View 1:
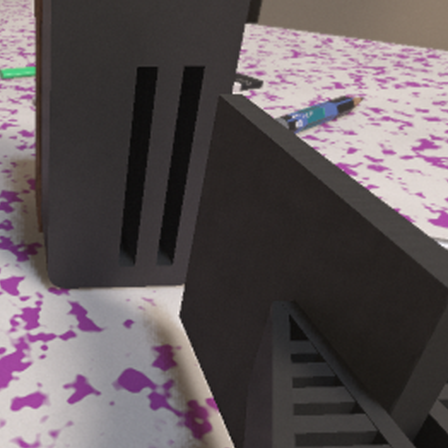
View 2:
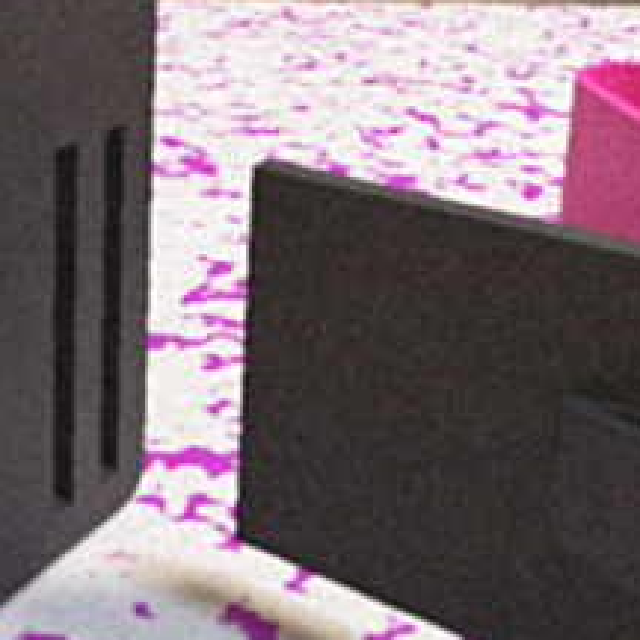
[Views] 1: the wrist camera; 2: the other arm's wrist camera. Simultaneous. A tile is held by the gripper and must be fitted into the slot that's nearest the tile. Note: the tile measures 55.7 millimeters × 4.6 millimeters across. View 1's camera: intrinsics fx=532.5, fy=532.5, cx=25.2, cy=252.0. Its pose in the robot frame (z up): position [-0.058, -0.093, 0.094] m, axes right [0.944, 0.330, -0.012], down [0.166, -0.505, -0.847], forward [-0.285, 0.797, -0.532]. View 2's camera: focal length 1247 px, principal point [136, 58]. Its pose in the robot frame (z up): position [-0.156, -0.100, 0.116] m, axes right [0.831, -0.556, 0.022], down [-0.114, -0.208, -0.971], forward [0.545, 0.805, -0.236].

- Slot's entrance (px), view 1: [177, 176]
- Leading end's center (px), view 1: [206, 218]
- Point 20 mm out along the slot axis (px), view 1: [201, 212]
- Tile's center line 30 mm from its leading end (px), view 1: [259, 299]
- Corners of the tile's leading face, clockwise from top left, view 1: [218, 94], [241, 93], [196, 315], [178, 315]
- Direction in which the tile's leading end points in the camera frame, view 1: [-0.02, -0.53, 0.85]
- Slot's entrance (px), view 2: [111, 309]
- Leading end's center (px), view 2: [249, 353]
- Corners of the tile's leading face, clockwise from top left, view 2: [249, 164], [267, 156], [248, 524], [232, 540]
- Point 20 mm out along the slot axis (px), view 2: [228, 347]
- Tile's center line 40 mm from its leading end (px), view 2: [540, 450]
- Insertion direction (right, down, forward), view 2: [-0.81, -0.15, 0.56]
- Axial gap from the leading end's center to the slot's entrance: 23.2 mm
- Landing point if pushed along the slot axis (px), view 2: [112, 308]
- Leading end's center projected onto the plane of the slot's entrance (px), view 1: [178, 176]
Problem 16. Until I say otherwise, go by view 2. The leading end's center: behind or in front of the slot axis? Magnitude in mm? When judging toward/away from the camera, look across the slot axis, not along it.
Behind, 0.1 mm
